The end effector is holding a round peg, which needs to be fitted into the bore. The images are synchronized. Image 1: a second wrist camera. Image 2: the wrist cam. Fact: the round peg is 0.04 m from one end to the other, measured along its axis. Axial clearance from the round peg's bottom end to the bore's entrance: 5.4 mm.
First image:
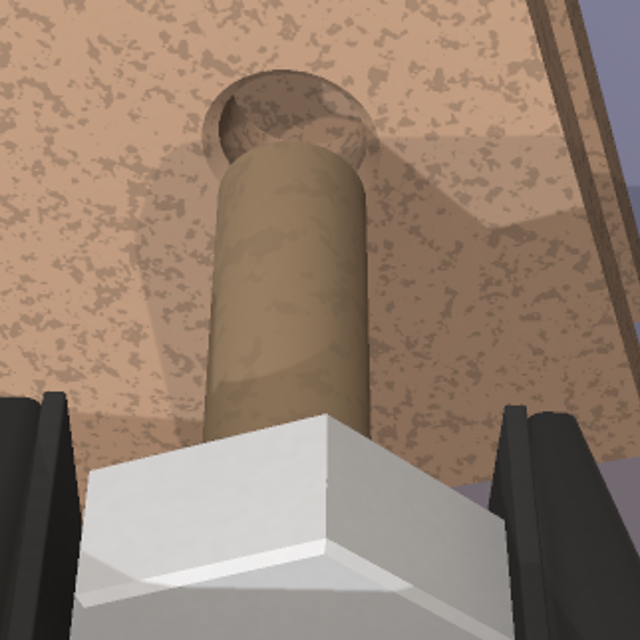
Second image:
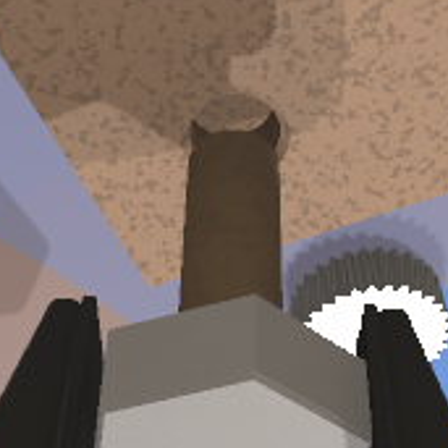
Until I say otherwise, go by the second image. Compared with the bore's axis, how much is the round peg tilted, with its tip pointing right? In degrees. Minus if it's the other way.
5.2
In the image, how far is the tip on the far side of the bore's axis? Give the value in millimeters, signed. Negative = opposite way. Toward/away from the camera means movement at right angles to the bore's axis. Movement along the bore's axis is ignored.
-0.4
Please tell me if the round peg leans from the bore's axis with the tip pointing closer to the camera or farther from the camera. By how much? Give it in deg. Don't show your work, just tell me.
Farther, 1.1°
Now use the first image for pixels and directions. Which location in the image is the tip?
(292, 201)
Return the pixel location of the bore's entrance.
(291, 147)
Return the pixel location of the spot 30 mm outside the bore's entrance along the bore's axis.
(235, 464)
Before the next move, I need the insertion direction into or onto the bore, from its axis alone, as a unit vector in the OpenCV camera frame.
[0.06, -0.77, 0.63]
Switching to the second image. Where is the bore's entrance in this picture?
(235, 138)
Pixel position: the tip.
(233, 167)
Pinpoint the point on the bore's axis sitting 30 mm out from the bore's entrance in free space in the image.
(261, 337)
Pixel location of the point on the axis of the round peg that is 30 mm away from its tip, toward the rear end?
(229, 377)
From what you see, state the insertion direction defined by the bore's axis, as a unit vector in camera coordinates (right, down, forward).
[-0.12, -0.79, 0.61]
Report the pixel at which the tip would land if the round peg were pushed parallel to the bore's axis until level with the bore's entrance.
(230, 136)
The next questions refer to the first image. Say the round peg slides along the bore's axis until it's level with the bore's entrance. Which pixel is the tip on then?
(300, 152)
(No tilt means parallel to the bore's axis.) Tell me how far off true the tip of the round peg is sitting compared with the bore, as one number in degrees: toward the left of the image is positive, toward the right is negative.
5.3°
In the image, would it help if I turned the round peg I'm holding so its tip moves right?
Yes
